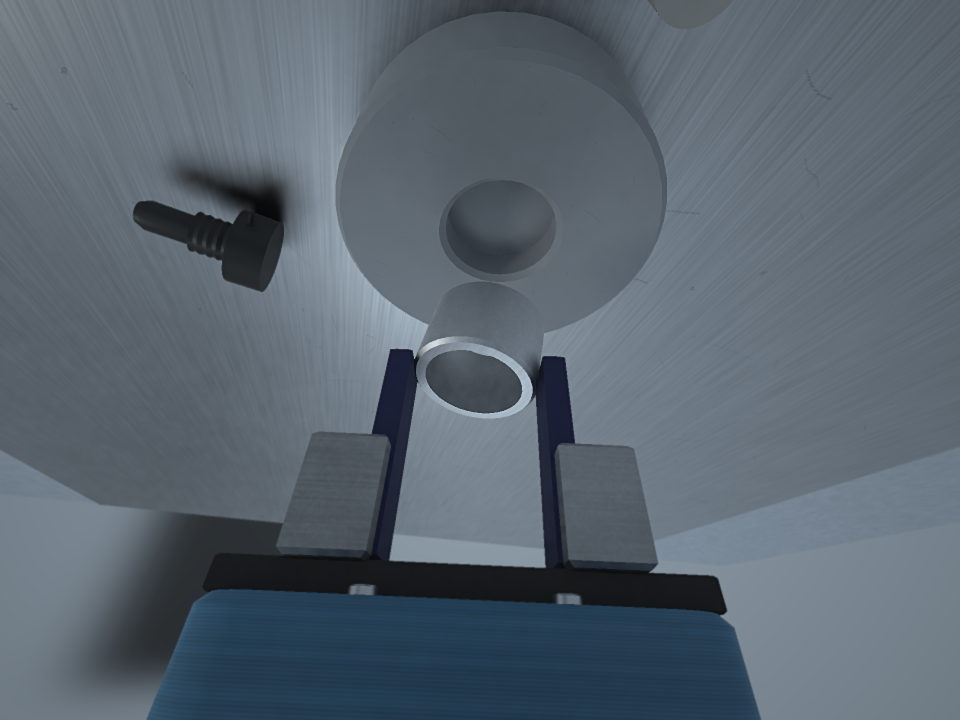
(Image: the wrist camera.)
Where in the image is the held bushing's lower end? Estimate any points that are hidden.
(488, 326)
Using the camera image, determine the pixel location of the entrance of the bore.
(500, 236)
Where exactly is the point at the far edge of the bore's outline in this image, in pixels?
(499, 277)
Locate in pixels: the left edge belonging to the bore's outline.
(445, 235)
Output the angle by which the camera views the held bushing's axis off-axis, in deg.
44 deg
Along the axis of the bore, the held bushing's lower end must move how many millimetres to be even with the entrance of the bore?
31 mm
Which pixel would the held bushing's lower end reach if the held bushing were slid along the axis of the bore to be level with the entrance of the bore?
(490, 259)
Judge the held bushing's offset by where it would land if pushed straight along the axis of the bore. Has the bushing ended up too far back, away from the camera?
Yes
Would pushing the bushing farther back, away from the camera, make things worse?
Yes
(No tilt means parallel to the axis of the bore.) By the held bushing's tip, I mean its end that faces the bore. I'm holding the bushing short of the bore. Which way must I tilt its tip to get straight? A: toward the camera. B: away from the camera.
A
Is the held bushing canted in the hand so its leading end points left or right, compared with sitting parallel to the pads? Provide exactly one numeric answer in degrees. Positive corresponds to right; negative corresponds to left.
9
